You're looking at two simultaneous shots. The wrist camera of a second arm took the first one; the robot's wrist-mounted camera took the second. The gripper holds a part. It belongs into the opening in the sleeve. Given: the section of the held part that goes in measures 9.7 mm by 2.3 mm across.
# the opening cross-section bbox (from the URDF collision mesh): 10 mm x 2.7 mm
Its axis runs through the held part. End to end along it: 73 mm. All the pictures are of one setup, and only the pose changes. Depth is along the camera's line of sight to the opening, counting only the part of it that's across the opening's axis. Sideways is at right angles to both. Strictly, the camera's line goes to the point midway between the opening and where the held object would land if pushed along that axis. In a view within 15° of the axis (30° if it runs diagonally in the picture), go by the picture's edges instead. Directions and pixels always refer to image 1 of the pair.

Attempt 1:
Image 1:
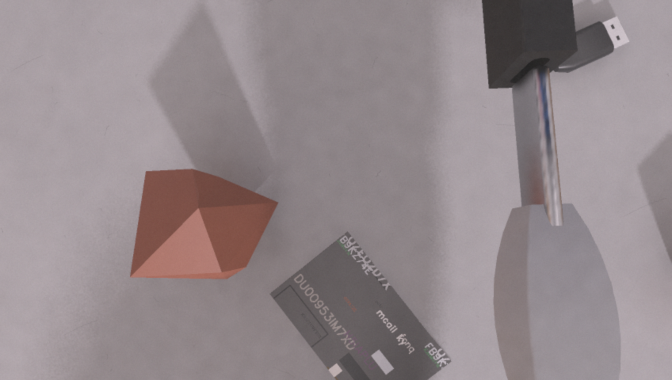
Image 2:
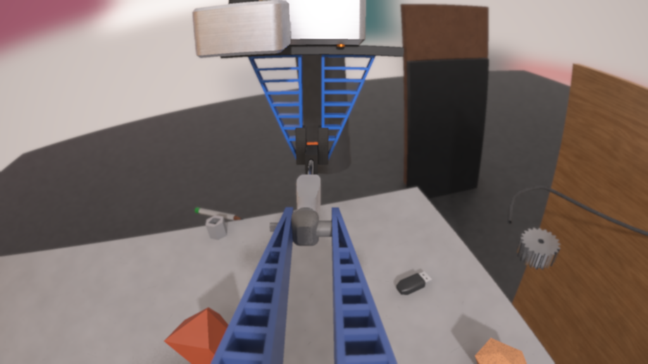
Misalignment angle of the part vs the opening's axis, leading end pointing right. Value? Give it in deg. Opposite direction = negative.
0
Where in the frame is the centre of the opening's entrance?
[528, 71]
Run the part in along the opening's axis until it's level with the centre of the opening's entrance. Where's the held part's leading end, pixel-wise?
[528, 71]

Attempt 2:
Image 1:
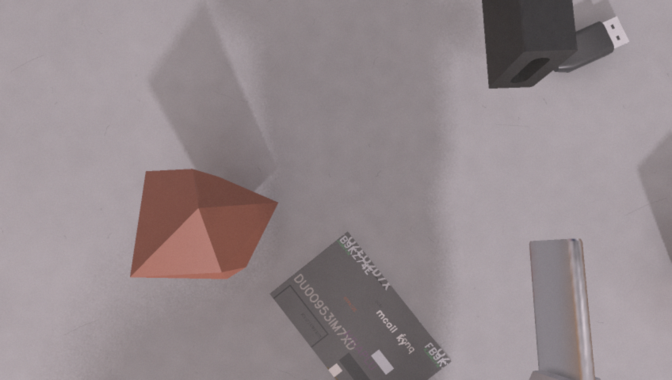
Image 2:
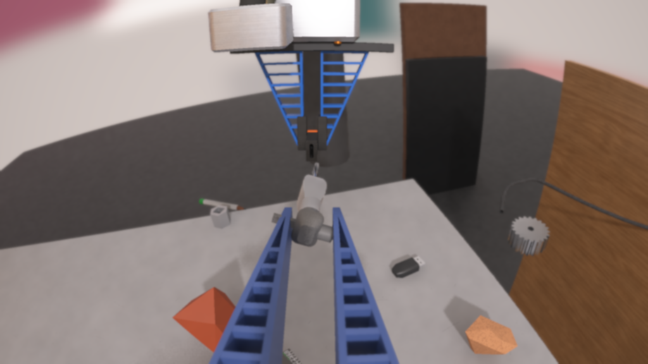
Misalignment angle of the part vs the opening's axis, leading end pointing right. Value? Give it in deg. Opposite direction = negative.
0
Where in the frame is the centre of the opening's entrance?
[528, 71]
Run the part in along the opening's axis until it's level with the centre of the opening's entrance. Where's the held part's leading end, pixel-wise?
[539, 78]

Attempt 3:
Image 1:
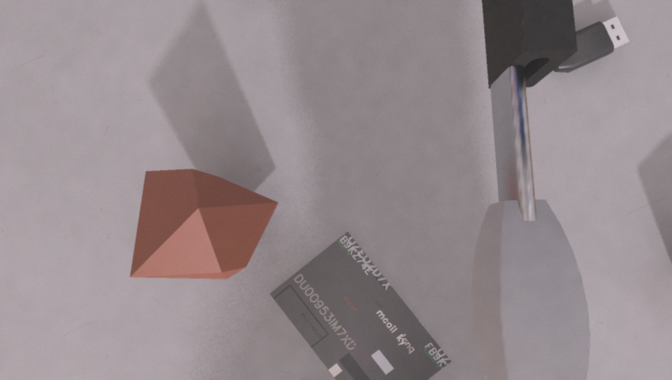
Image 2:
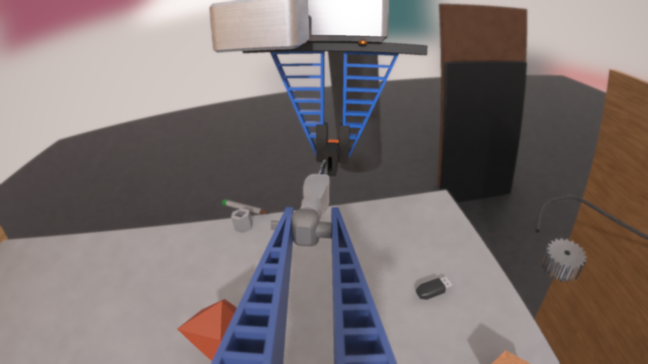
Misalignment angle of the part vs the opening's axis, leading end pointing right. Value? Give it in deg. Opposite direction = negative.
0
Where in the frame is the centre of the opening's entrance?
[528, 71]
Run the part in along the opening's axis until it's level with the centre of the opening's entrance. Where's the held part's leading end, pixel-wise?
[506, 75]

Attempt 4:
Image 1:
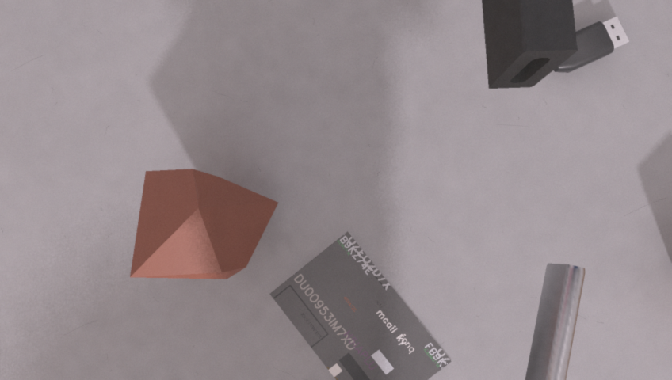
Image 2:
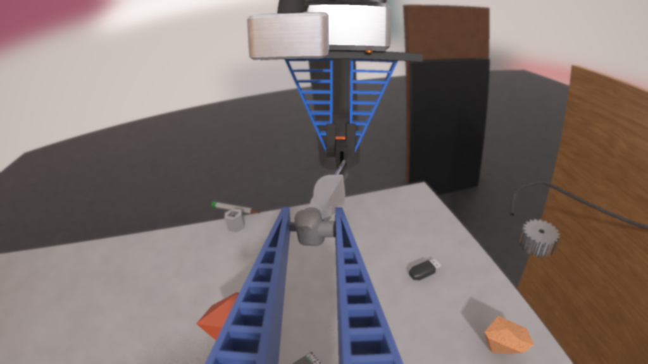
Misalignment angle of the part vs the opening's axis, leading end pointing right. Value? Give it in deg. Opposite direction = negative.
14
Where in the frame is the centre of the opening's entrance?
[528, 71]
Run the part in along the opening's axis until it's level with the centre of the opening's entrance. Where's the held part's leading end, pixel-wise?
[545, 59]

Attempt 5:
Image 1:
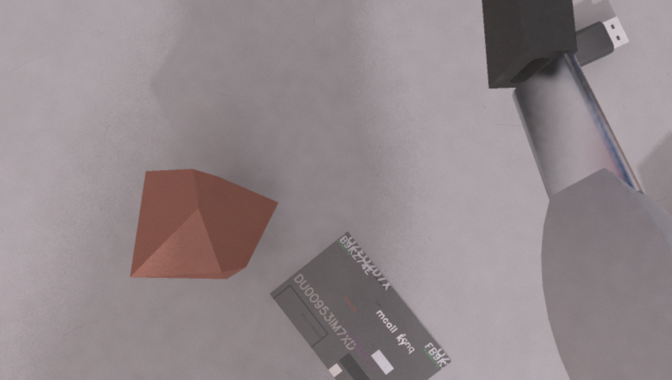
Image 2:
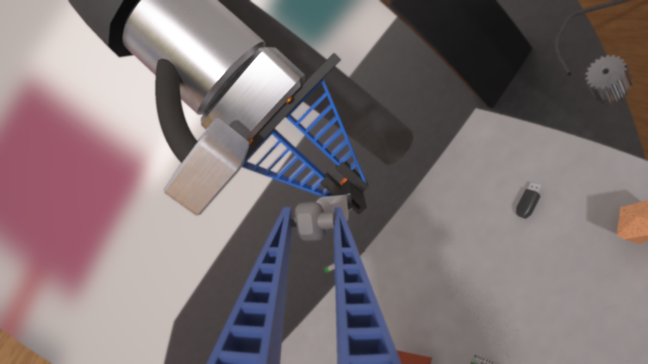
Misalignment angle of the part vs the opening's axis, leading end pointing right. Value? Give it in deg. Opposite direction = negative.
-12
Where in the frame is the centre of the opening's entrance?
[528, 71]
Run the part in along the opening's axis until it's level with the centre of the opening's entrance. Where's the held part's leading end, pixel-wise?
[540, 60]

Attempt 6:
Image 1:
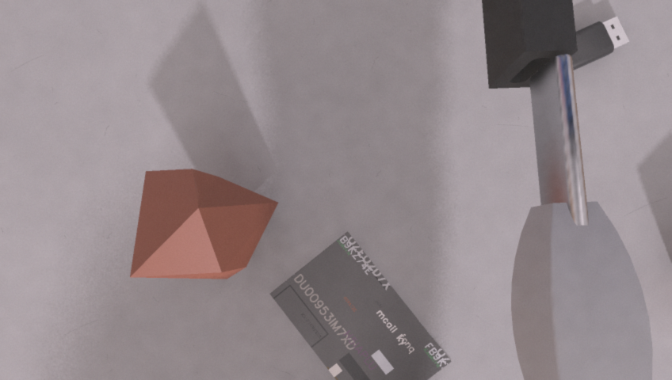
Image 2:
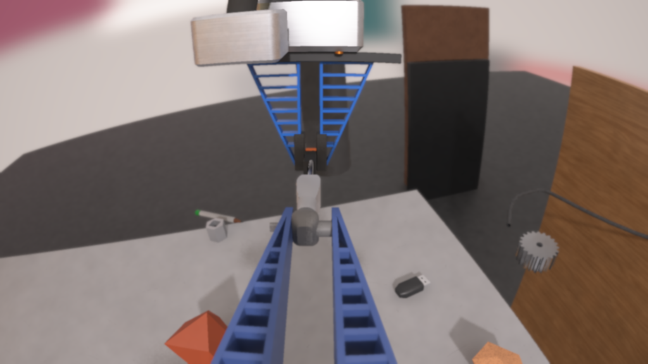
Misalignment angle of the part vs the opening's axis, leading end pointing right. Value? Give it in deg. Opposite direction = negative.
0
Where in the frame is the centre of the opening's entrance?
[528, 71]
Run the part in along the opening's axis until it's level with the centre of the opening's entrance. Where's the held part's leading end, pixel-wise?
[548, 60]
